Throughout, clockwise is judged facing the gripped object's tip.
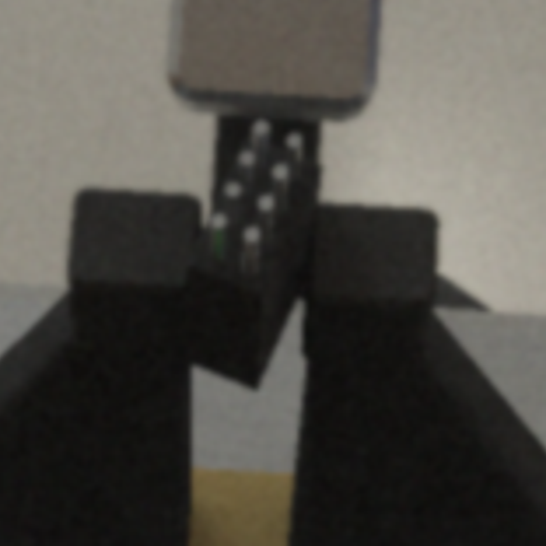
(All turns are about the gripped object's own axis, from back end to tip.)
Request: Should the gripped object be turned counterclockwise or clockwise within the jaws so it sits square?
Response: counterclockwise
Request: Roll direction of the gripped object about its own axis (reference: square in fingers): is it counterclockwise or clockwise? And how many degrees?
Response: clockwise, 19°
